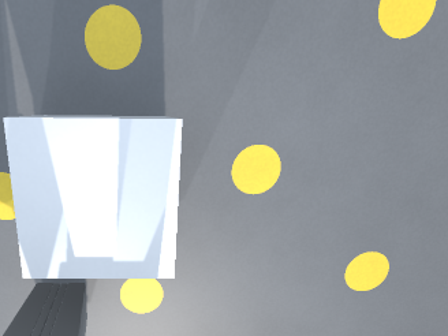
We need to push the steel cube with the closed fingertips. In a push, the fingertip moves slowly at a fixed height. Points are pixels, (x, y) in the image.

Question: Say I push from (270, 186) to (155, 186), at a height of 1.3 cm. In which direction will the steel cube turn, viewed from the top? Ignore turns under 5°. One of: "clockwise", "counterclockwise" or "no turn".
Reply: no turn
